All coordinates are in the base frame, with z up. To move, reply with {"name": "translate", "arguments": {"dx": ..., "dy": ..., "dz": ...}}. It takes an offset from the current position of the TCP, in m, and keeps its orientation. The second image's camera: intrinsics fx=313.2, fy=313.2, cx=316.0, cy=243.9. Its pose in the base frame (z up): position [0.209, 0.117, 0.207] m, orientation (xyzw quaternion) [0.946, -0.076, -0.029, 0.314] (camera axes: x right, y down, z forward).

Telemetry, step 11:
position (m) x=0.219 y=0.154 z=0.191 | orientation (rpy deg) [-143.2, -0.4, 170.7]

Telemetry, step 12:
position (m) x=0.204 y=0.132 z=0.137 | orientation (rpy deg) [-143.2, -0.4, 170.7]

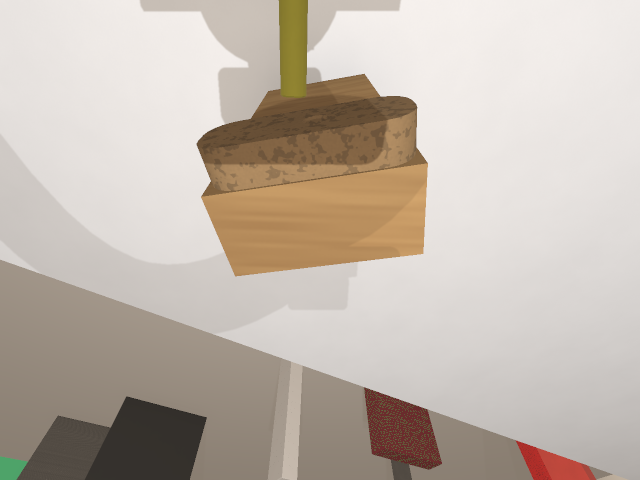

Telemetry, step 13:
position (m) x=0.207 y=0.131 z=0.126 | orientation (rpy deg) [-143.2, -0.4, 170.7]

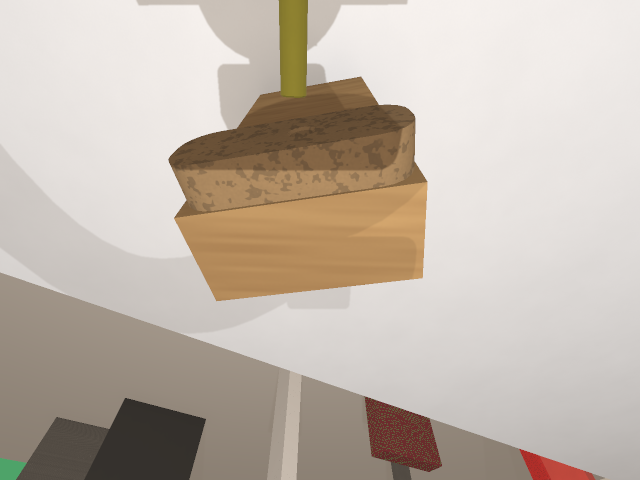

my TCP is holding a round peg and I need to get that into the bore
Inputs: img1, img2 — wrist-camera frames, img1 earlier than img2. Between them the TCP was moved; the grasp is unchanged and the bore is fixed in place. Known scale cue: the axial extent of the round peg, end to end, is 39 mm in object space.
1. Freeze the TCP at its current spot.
{"name": "translate", "arguments": {"dx": 0.000, "dy": 0.000, "dz": 0.000}}

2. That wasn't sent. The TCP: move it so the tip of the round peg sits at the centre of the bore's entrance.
{"name": "translate", "arguments": {"dx": 0.000, "dy": -0.008, "dz": -0.003}}

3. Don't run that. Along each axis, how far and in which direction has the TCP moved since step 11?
x=-0.012 y=-0.023 z=-0.065

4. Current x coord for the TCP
0.207
